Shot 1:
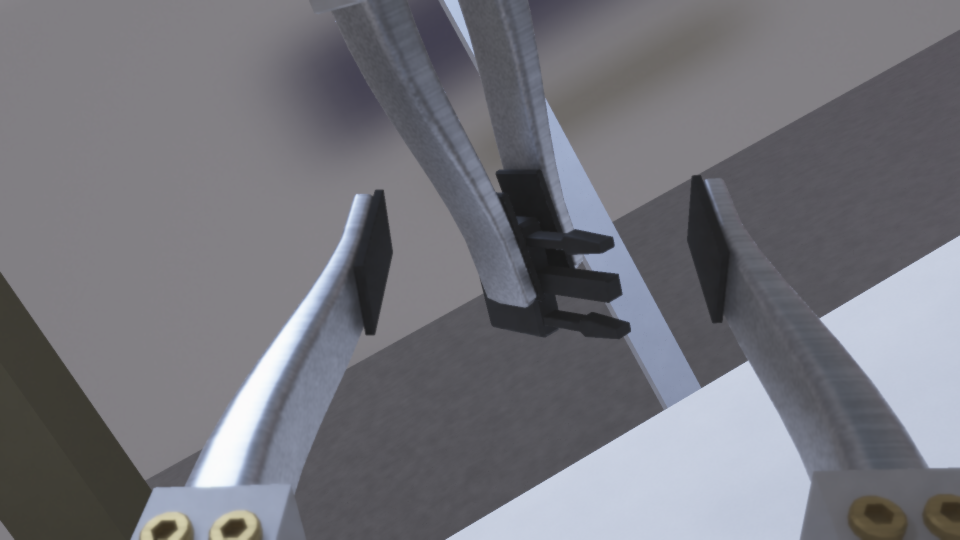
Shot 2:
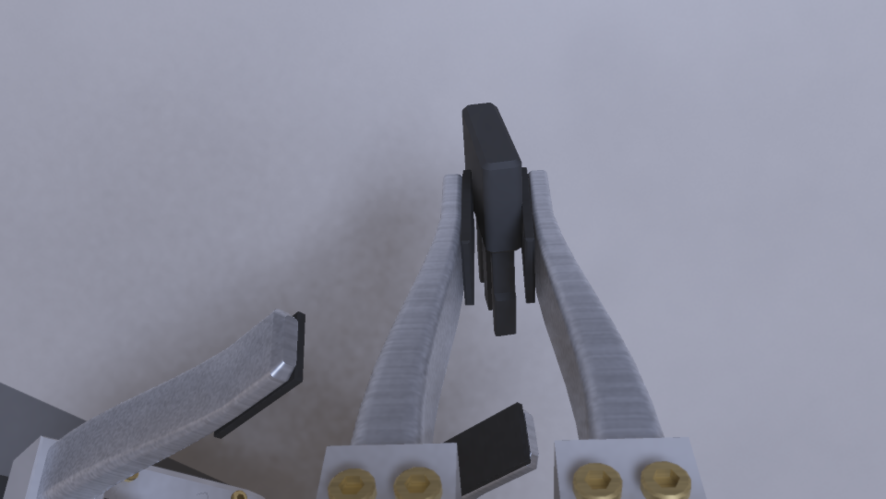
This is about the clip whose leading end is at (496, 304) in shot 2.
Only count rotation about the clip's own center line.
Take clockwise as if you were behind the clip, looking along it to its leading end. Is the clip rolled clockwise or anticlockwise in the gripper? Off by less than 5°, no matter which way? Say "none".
Anticlockwise
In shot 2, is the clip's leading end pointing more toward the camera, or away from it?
Away
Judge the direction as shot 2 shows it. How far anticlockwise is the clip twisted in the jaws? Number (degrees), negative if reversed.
9
